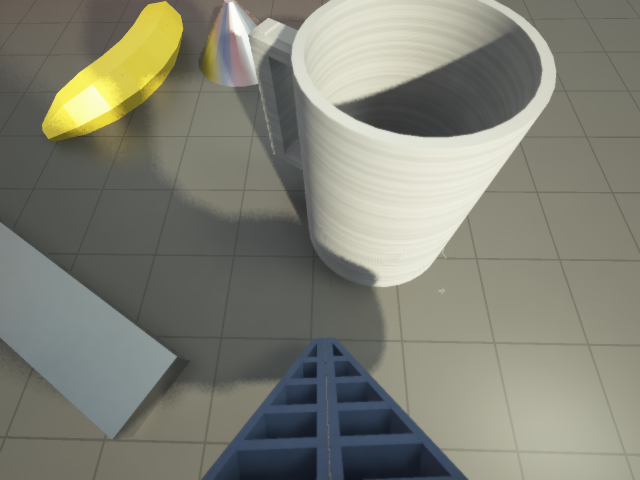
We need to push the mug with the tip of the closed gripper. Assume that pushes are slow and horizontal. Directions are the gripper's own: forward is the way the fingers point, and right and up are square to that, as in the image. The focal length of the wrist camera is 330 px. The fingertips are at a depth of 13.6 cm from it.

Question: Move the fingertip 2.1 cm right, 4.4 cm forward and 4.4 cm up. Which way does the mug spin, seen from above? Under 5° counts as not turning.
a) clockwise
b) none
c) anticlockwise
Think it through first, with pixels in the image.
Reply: The push goes from (325, 353) to (363, 222).
In the image, it goes mostly up.
The center of mass is at (375, 167). Projected to the push's height, it's at (368, 202).
The push's line passes through the center of mass.
Pushing up, through the center of mass, slides it with almost no turn.
Answer: b

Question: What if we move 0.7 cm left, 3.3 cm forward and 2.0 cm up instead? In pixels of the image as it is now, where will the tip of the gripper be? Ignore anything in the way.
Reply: (308, 275)

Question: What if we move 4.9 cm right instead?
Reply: (444, 349)

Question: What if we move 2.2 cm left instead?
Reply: (271, 356)

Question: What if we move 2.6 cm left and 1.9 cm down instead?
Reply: (266, 394)
